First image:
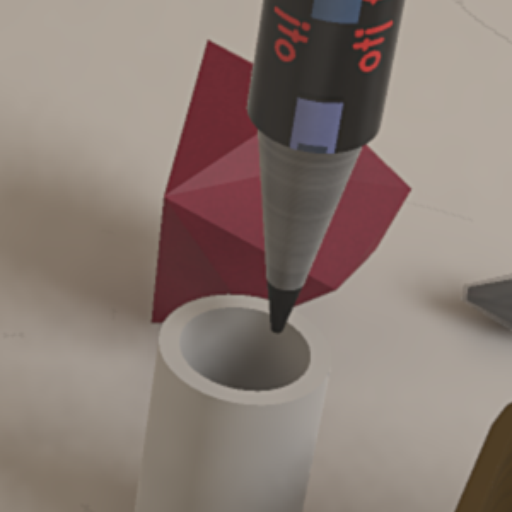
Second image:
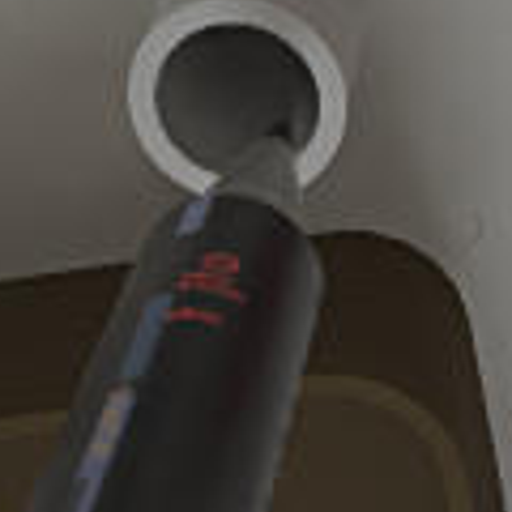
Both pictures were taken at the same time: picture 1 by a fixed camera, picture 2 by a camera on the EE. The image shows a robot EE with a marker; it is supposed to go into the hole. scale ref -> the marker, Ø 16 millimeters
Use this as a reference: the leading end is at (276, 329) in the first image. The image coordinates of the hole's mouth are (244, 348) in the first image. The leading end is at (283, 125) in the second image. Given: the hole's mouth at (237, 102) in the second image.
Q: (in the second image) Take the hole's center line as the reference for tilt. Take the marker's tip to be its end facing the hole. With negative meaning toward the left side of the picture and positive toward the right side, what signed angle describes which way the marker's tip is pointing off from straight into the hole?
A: +2°
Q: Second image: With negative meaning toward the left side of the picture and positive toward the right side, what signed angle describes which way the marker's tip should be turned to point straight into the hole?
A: -2°
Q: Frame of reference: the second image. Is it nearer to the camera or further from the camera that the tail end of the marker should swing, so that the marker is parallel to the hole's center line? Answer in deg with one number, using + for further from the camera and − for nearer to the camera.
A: -1
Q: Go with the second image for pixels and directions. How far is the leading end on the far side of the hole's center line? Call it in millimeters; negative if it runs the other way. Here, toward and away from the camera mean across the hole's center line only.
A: 0.5
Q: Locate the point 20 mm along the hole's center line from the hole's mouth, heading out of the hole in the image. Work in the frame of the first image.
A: (266, 222)
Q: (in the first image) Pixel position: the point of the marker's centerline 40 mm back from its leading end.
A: (320, 73)
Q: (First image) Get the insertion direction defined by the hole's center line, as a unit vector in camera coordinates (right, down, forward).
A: [-0.05, 0.82, 0.57]
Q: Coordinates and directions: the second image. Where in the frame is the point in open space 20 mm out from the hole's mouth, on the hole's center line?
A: (212, 181)
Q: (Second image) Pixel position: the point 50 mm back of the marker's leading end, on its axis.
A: (199, 367)
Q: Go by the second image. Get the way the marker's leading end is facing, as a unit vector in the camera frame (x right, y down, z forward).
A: [0.04, -0.52, 0.86]
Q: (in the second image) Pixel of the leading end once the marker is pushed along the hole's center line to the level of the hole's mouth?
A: (284, 120)
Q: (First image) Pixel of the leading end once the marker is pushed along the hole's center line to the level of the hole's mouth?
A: (275, 336)
